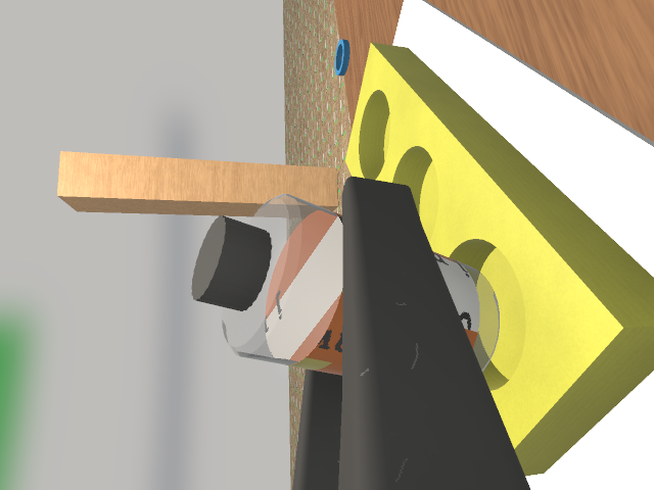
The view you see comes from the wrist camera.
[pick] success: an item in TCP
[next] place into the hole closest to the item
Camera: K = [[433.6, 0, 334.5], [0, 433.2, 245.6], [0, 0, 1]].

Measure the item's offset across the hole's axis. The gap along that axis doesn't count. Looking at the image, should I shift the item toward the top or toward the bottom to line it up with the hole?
Shift it toward the top of the image.
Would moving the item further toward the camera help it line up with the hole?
Yes
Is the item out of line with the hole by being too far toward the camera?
No
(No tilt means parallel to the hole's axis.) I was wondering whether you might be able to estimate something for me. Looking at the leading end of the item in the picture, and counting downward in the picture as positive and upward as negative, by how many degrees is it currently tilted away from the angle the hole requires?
+13°
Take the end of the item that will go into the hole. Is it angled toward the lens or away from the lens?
Away from the lens
